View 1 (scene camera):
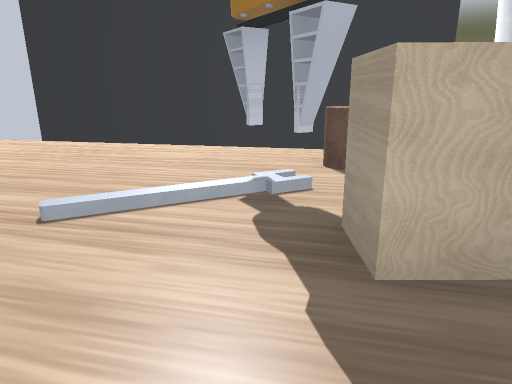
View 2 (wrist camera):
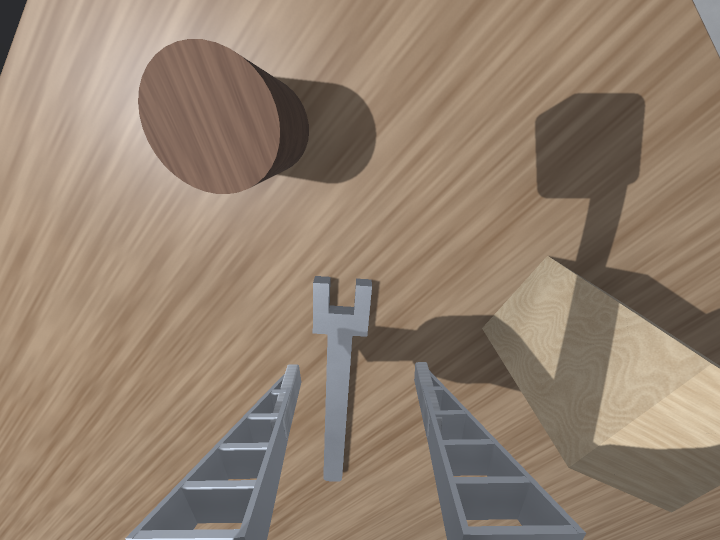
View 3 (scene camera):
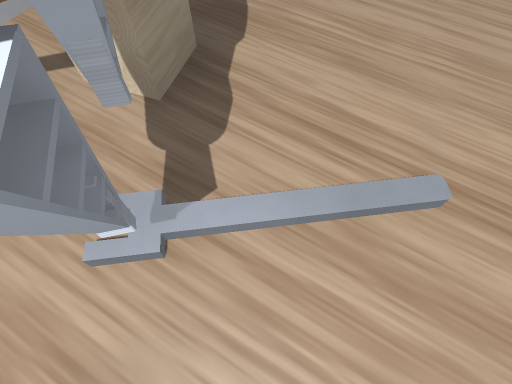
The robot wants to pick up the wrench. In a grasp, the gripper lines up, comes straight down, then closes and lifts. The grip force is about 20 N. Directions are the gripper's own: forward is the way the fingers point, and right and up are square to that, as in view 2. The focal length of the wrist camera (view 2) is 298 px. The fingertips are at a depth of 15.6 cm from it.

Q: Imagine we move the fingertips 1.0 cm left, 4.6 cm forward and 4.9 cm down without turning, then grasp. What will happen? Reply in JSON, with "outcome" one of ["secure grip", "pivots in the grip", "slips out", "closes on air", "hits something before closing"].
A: {"outcome": "secure grip"}

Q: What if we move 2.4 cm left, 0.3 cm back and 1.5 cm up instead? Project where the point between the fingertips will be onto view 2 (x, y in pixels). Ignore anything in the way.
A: [308, 355]

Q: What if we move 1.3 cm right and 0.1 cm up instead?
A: [381, 370]
